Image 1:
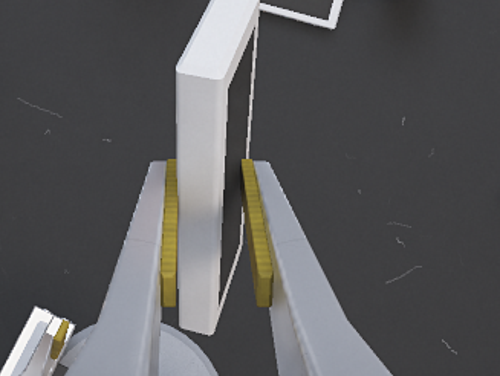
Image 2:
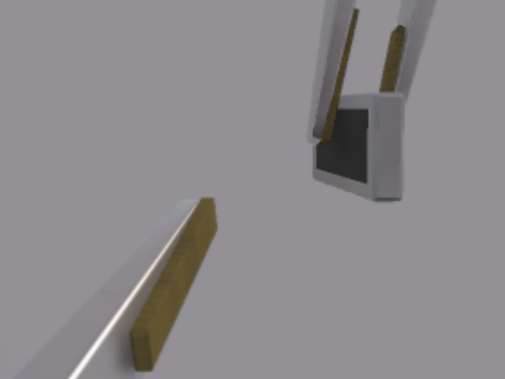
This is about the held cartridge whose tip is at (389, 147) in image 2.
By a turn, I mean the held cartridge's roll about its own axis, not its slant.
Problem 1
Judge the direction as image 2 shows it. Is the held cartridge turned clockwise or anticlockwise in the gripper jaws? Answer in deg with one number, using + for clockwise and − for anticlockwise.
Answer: -17

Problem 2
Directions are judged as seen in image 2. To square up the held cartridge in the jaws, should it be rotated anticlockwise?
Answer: No

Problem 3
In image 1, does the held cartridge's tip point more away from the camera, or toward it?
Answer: Away

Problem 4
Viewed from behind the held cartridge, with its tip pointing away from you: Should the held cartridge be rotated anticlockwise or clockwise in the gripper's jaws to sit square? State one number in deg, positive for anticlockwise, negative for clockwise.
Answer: 17
